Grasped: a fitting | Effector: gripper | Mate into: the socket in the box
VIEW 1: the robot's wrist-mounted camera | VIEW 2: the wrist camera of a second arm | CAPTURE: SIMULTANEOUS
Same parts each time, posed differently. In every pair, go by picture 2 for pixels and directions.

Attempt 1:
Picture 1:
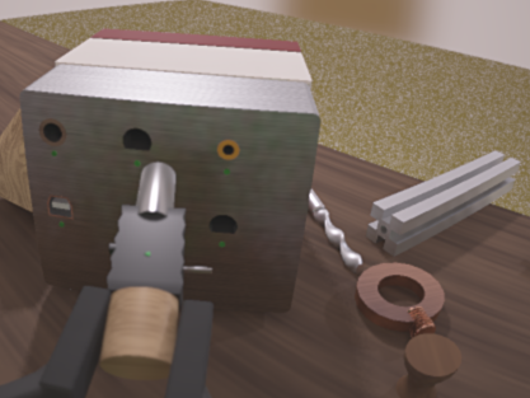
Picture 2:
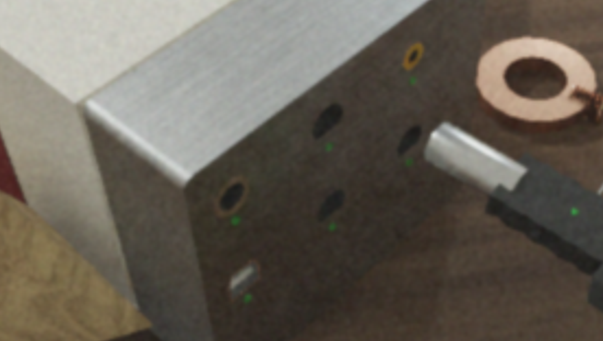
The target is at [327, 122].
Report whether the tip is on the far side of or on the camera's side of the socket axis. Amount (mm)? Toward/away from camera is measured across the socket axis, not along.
6 mm to the far side
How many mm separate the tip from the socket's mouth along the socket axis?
22 mm

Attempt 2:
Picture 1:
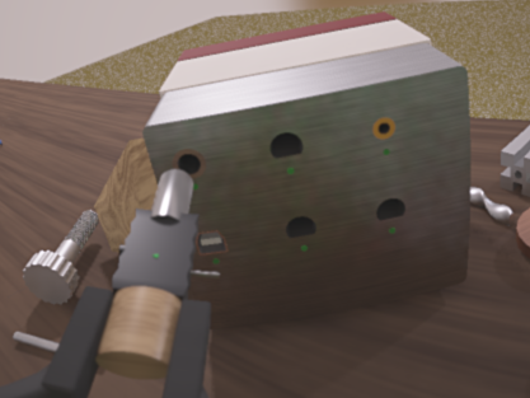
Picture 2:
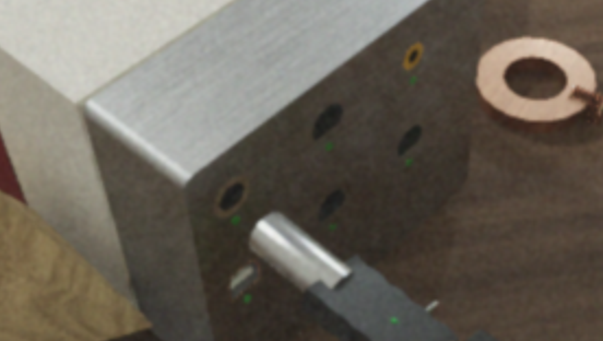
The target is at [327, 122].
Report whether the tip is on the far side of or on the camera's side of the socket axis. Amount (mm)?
16 mm to the camera's side
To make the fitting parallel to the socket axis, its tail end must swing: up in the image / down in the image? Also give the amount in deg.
2 deg up
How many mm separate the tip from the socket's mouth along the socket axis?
12 mm

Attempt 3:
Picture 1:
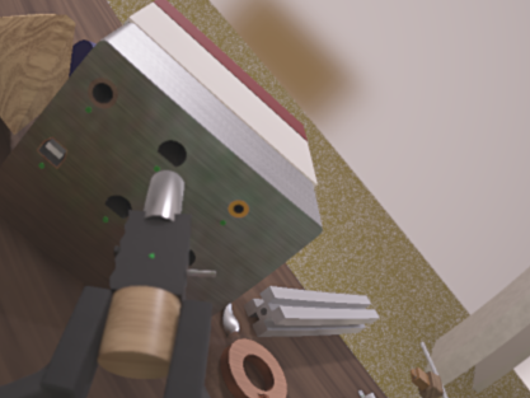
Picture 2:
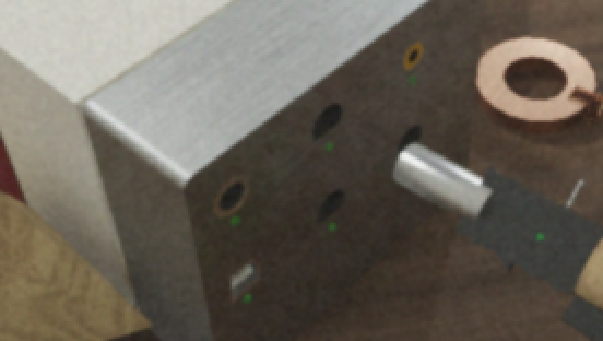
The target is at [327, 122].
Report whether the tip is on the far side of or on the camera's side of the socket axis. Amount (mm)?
1 mm to the camera's side
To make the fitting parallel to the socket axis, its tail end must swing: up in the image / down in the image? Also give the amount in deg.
4 deg down
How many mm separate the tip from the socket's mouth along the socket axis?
22 mm

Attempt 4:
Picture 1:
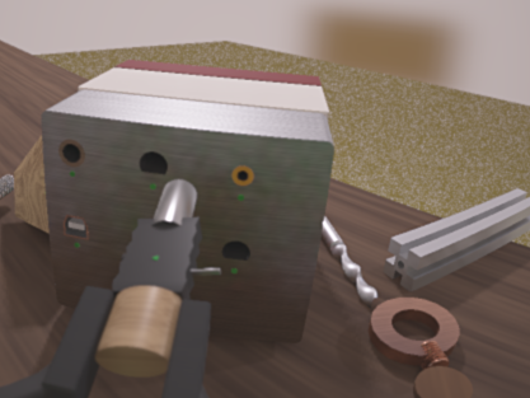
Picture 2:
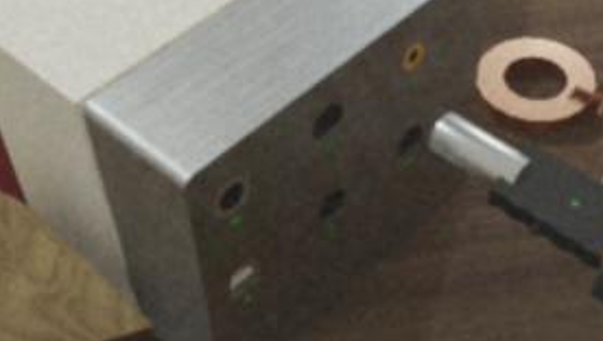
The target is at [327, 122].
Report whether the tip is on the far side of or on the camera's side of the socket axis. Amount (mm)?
6 mm to the far side
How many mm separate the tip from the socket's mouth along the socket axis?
21 mm

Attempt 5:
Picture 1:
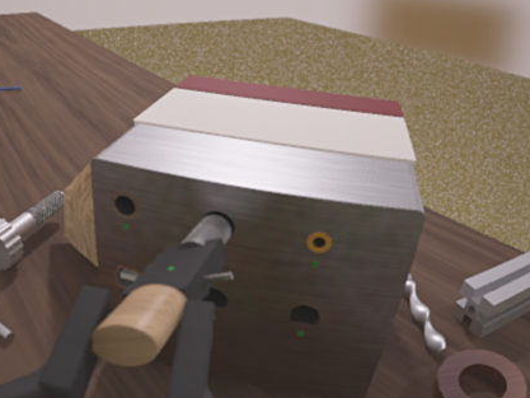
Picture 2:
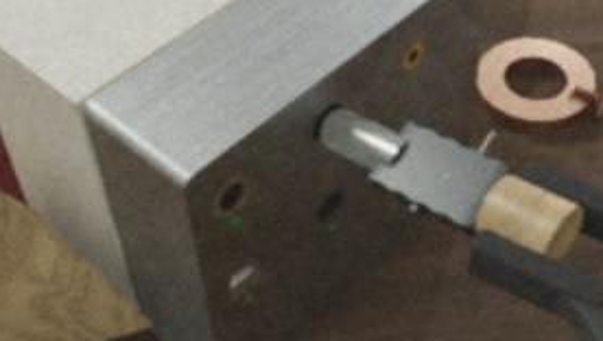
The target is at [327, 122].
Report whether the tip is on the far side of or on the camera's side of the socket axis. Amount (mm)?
0 mm
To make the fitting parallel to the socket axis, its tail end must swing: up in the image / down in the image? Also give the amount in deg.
6 deg down
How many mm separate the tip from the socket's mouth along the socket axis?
2 mm

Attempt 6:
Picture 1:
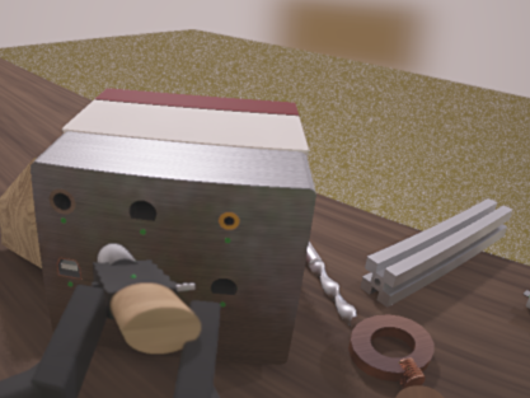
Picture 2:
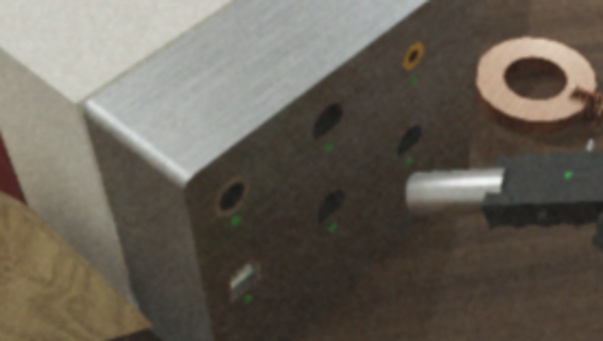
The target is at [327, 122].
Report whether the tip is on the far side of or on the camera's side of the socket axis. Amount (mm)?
1 mm to the camera's side
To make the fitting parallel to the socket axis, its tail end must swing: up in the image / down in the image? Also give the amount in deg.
32 deg down
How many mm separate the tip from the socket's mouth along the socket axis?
28 mm
